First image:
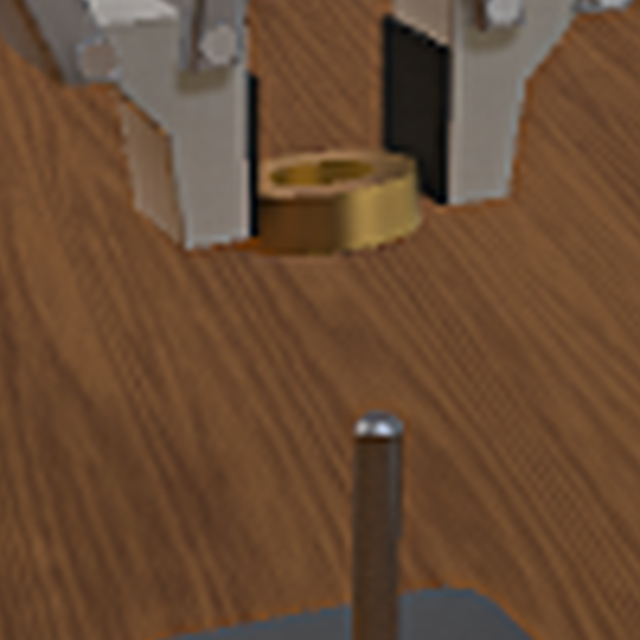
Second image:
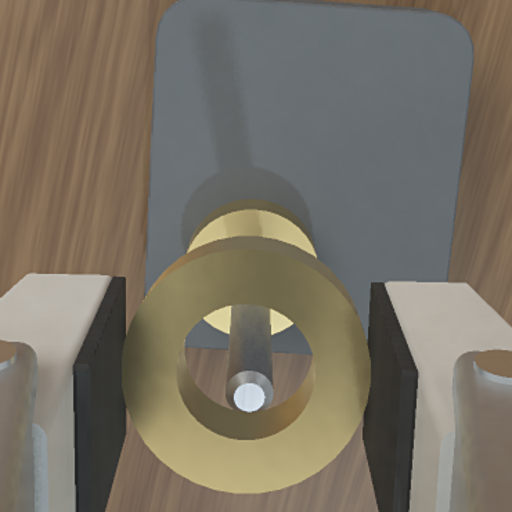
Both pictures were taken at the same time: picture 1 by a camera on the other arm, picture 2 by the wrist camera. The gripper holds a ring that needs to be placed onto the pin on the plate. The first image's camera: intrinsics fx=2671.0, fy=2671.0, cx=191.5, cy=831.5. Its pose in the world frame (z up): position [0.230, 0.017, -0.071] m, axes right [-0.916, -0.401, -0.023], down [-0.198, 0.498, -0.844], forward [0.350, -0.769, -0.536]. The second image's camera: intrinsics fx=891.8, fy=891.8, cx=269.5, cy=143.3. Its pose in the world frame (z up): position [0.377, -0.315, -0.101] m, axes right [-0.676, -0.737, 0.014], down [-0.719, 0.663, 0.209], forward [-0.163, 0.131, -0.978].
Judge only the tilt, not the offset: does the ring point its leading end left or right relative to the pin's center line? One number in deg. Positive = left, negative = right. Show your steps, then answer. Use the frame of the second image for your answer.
Leading end at [248, 349]
10 mm back along its center line: [244, 381]
If it were straight, that would be at [247, 395]
The difference has a component of 3.5 px left
At about 10.67 px/mm, that's 3.5 / 10.67 = 0.3 mm
Its tail end leans asin(0.3 / 10) = 2° that way, so its leading end points right
=> -2
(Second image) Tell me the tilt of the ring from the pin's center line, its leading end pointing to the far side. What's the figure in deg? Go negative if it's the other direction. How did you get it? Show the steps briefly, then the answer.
Leading end at [248, 349]
10 mm back along its center line: [244, 381]
If it were straight, that would be at [247, 395]
The difference has a component of 13.1 px to the near side
At about 9.82 px/mm, that's 13.1 / 9.82 = 1.3 mm
Its tail end leans asin(1.3 / 10) = 7° that way, so its leading end points to the far side
=> 7
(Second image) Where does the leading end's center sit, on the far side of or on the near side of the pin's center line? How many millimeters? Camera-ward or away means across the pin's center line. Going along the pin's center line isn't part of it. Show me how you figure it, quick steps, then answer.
The second image: leading end at [248, 349], pin at [249, 397]
The first image: leading end at [325, 231], pin at [379, 417]
Let g be the gap along the axis, d the offset away from the second image's camera, and s the offset to the right in the second image
s ≈ -0.2 mm
In the second image it looks -4.9 mm out along the axis: 0.47 g + 0.88 d = -4.9
In the first image it looks 23.1 mm out along the axis: 0.92 g - 0.36 d + 0.18 s = 23.1
Solving: g = 19.0 mm, d = -15.7 mm
=> near side, 15.7 mm
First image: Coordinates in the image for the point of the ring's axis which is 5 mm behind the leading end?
[322, 192]
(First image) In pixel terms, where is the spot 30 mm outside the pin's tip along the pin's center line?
[382, 184]
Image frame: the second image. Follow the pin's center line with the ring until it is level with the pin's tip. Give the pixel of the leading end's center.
[249, 283]
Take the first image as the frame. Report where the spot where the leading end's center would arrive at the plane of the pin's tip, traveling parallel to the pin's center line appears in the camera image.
[325, 373]
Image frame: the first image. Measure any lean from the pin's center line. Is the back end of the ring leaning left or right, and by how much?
Left, 5°
